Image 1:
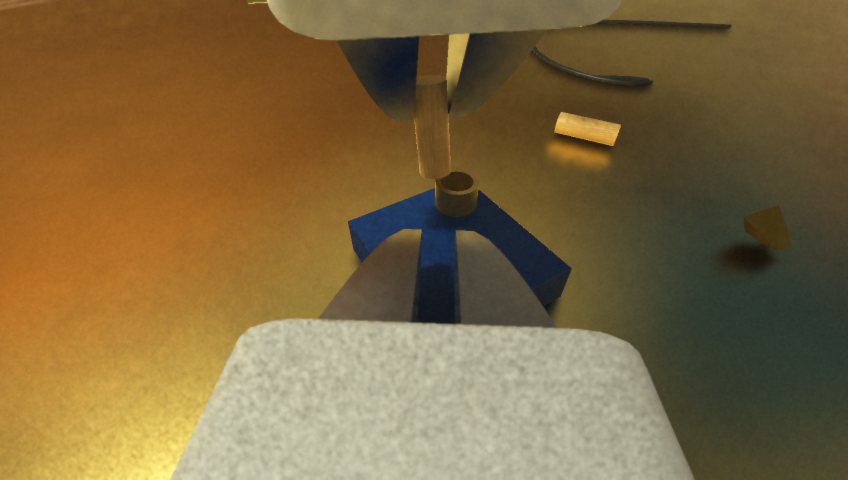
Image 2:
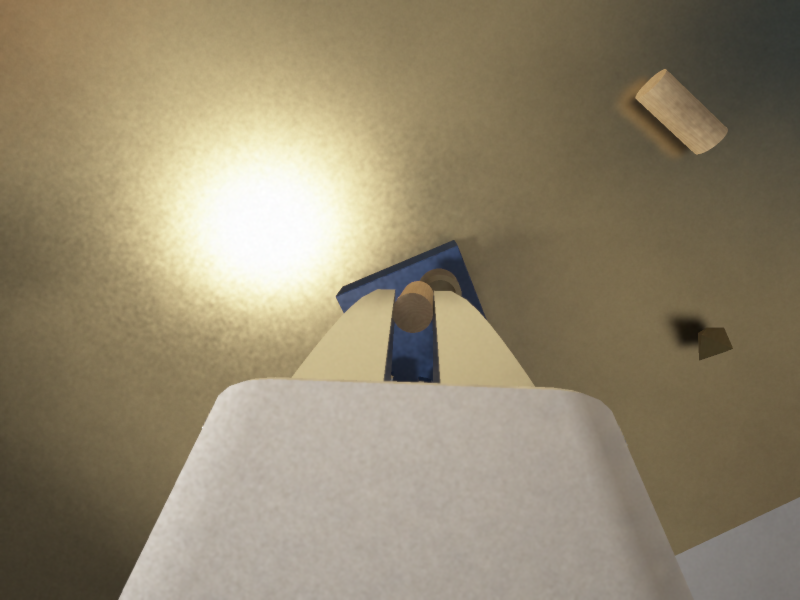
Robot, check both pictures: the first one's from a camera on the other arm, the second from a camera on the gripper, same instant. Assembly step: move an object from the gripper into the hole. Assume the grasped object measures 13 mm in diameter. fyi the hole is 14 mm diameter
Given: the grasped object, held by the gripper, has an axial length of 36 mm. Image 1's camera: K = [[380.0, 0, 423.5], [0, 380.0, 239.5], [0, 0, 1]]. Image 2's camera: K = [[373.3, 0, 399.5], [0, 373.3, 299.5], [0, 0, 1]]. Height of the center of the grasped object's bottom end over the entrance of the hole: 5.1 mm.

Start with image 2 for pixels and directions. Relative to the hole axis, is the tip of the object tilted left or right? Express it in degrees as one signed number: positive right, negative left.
2
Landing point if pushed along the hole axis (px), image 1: (435,181)
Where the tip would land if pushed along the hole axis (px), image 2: (418,293)
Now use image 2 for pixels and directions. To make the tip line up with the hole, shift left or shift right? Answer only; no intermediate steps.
Right
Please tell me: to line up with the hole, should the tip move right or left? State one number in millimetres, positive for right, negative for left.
9.0
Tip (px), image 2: (418,296)
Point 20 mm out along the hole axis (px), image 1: (459,138)
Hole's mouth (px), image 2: (439,295)
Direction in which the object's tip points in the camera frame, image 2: [0.10, -0.15, 0.98]
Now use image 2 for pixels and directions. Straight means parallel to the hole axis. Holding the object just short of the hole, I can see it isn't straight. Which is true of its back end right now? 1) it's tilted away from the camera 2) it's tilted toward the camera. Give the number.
2
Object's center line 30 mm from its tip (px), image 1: (429,97)
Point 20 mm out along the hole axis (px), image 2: (442,311)
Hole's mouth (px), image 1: (457,181)
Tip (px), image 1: (435,171)
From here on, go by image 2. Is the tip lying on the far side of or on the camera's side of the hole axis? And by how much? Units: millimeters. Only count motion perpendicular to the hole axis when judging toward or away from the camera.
Camera's side, 2.2 mm
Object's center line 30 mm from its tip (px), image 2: (413,309)
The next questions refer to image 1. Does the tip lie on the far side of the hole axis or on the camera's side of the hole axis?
Camera's side
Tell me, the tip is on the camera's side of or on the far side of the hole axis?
Camera's side
